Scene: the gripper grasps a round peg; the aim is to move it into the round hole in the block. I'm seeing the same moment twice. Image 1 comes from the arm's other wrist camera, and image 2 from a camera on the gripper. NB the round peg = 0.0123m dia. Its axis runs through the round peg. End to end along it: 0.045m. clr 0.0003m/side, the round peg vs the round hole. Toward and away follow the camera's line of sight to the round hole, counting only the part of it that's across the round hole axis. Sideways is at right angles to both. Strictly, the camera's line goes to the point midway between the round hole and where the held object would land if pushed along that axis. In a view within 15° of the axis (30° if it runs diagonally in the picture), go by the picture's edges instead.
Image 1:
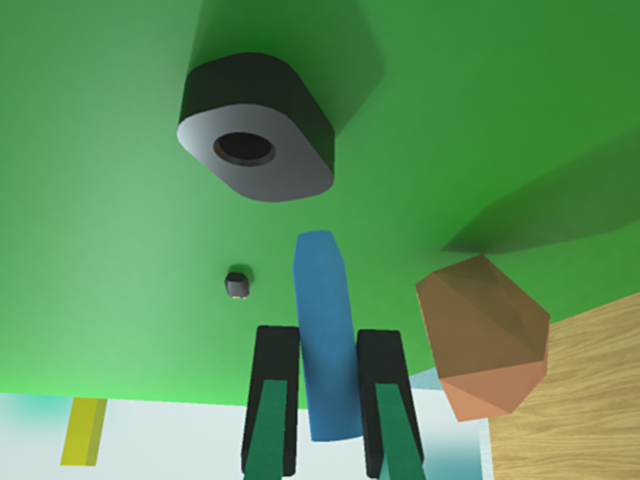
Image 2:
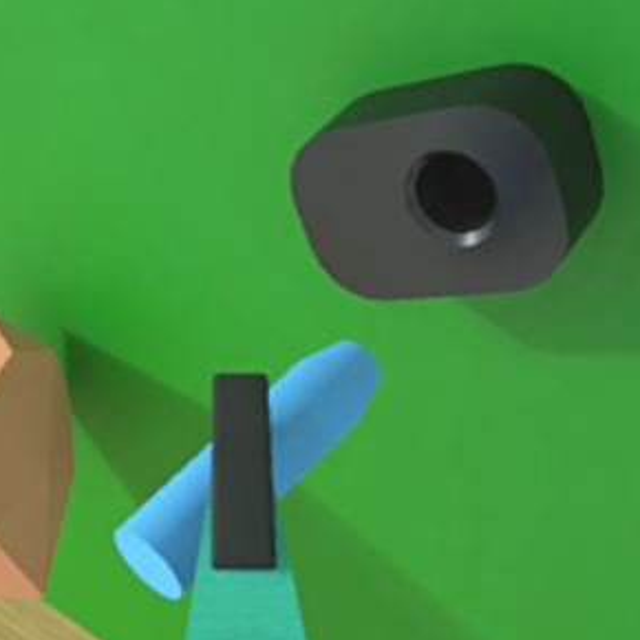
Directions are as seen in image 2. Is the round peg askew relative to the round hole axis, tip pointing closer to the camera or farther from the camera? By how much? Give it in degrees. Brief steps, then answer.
If it were straight, the round peg would be seen about 46° from end-on
It's seen about 58° from end-on
Its rear end leans 58 - 46 = 12° farther from the camera, so its tip points closer to the camera
Answer: Closer, 12°
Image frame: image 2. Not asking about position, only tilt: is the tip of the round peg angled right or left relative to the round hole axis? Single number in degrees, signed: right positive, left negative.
5
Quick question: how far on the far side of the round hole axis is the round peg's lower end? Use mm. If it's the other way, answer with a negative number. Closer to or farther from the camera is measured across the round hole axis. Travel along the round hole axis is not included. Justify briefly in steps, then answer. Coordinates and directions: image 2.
Image 2: tip at (358, 363), round hole at (451, 198)
Image 1: tip at (314, 234), round hole at (244, 150)
Let g be the gap along the axis, d the offset away from image 2's camera, and s the offset to the right in image 2
s ≈ 5.8 mm
In image 2 it looks 26.0 mm out along the axis: 0.6 g + 0.8 d - 0.02 s = 26.0
In image 1 it looks 18.1 mm across the axis (right is positive): 0.94 d + 0.34 s = 18.1
Solving: g = 20.7 mm, d = 17.2 mm
Answer: 17.2
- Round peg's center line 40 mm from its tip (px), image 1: (336, 411)
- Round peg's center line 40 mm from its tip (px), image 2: (174, 538)
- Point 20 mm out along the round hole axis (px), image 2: (388, 267)
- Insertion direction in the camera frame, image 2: [0.55, -0.61, 0.57]
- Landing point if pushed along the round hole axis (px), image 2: (419, 291)
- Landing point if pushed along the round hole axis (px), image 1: (317, 159)
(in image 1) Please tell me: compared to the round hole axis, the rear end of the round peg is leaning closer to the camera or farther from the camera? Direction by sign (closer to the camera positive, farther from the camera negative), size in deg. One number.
-9
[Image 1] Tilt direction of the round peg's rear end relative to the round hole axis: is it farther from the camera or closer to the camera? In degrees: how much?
Farther, 9°
